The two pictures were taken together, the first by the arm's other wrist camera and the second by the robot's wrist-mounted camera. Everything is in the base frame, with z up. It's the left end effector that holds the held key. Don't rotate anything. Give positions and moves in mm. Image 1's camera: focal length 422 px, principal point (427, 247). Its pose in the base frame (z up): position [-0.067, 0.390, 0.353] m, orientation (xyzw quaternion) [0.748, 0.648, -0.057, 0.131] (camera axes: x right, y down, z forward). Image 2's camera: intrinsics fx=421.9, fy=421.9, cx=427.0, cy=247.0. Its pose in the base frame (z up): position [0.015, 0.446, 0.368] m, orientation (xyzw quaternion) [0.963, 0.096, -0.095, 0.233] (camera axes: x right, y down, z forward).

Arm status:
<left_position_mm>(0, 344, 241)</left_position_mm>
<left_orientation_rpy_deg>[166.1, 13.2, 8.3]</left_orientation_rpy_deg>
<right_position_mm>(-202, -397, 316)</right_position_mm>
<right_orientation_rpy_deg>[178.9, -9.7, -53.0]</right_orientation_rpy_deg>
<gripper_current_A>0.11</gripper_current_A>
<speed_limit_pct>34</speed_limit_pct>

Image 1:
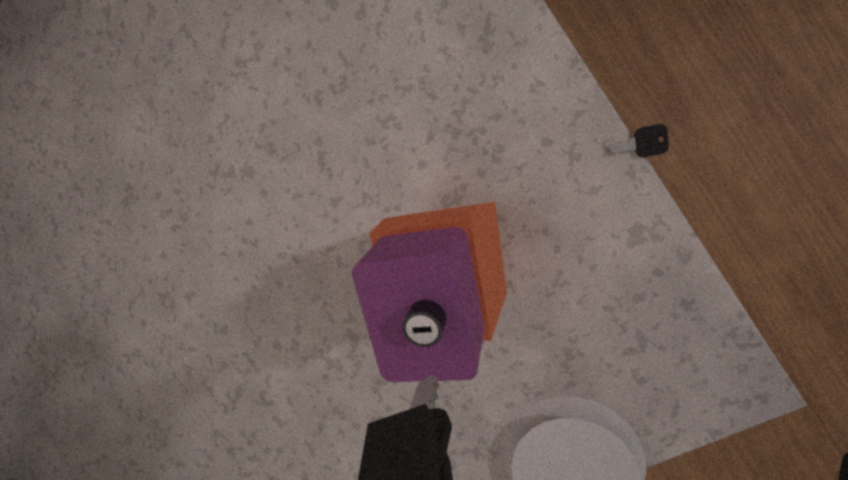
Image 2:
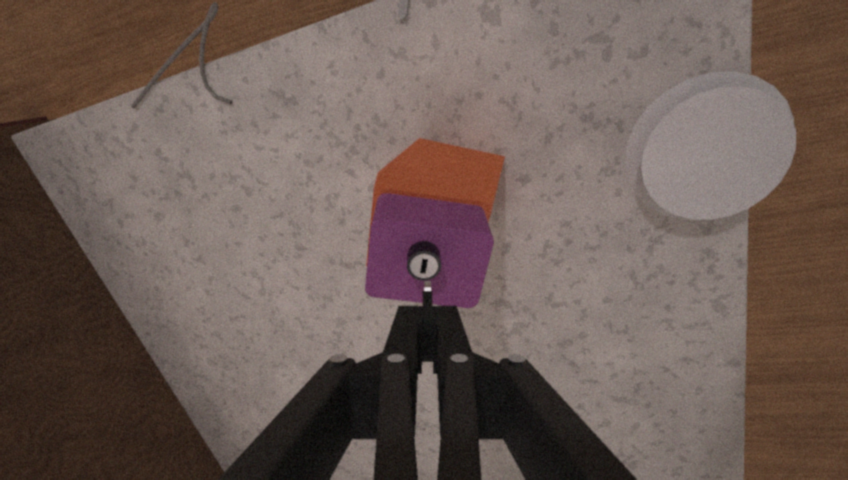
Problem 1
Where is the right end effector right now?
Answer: (-202, -397, 316)

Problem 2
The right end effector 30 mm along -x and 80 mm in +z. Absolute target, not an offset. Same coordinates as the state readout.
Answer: (-232, -397, 396)

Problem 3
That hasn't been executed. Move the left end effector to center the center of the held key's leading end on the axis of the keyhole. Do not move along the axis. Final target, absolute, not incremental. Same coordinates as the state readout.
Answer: (0, 331, 241)
